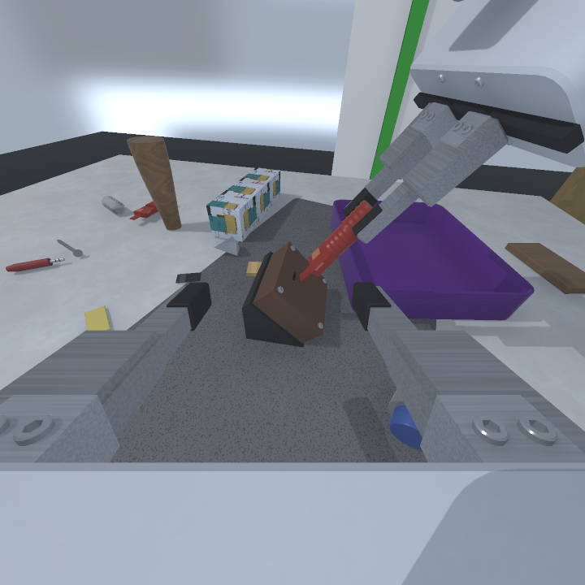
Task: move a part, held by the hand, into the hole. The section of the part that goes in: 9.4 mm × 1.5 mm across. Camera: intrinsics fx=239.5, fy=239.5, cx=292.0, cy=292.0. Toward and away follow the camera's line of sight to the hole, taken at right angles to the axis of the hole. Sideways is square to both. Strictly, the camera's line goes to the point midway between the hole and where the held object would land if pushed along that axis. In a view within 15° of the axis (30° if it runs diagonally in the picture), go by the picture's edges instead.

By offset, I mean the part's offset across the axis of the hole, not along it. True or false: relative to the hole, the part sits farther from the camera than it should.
True

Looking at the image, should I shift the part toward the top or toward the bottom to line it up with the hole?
Shift it toward the top of the image.

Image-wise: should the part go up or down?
Up

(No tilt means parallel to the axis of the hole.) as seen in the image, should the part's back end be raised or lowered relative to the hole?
it should be lowered.

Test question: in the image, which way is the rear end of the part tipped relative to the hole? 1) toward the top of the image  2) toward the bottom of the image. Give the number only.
1
